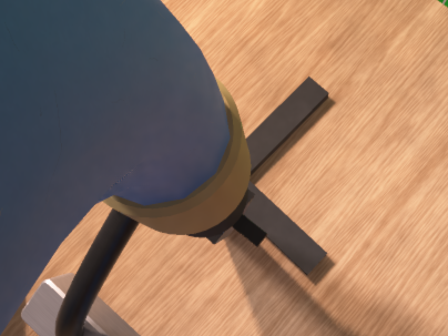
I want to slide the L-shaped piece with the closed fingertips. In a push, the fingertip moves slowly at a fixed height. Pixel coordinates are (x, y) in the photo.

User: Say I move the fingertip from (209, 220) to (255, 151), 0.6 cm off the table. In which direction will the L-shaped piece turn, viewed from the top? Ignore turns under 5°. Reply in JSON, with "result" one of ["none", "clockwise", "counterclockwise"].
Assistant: {"result": "clockwise"}
